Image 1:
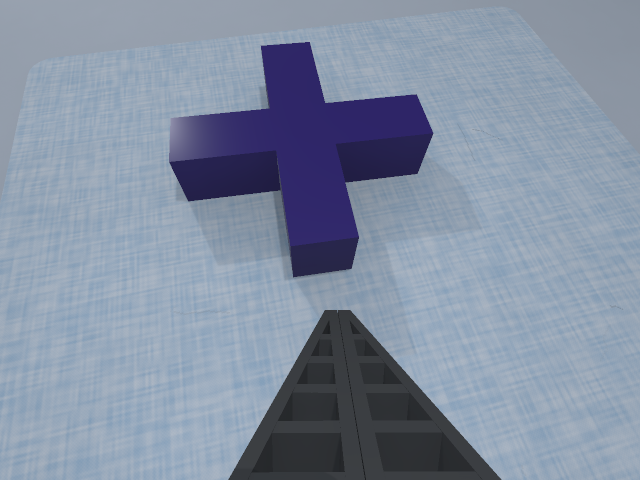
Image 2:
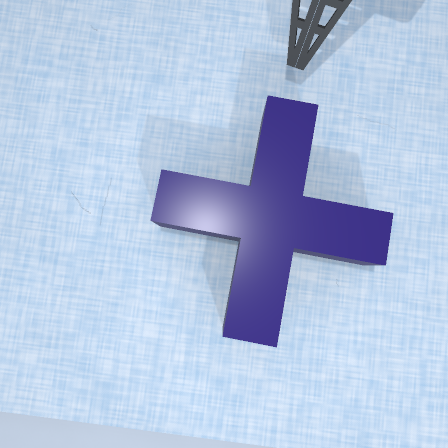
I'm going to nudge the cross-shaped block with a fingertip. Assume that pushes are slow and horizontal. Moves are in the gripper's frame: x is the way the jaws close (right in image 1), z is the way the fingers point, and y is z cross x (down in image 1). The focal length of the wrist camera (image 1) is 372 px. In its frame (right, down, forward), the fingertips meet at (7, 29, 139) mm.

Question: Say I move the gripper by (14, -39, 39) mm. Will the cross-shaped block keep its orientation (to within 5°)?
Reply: No
